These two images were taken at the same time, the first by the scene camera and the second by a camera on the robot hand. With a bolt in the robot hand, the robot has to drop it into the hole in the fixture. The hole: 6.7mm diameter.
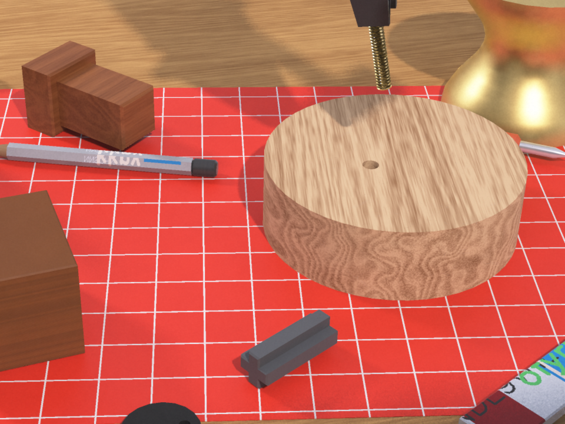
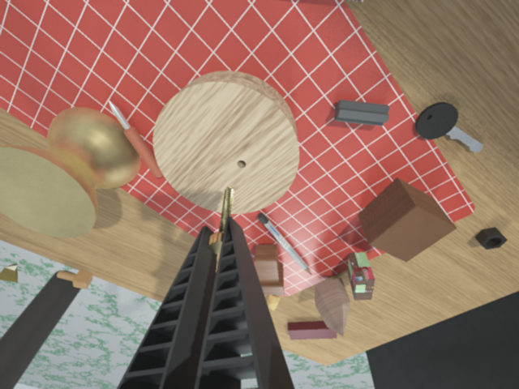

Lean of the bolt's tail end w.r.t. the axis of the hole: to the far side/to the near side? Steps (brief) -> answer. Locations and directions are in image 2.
If it were straight, the bolt would be seen about 37° from end-on
It's seen about 48° from end-on
Its tail end leans 48 - 37 = 11° to the far side, so its tip points to the near side
So: far side
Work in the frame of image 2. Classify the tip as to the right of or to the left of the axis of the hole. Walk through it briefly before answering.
Tip at (229, 189), hole at (241, 164)
Gap along the axis ≈ 34.5 mm
Pushed straight in, it lands at (237, 162)
Its miss has a component of 4.7 px left
Scale that way ≈ 1.35 px/mm
Offset = 4.7 / 1.35 = 3.5 mm
So: left
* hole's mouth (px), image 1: (370, 164)
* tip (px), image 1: (384, 87)
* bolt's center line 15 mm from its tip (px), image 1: (379, 51)
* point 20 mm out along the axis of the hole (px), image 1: (373, 121)
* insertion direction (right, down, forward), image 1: [-0.02, 0.83, 0.56]
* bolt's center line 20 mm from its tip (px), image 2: (226, 214)
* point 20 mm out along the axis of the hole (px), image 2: (237, 179)
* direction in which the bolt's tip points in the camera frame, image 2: [0.03, -0.76, 0.65]
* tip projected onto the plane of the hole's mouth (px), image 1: (378, 163)
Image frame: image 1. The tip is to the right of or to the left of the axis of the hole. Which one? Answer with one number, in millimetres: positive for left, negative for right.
-3.0
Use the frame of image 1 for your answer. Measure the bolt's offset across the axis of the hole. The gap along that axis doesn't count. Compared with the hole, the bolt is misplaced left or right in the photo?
Right
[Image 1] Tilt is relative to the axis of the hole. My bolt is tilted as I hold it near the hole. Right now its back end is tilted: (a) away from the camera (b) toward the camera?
a
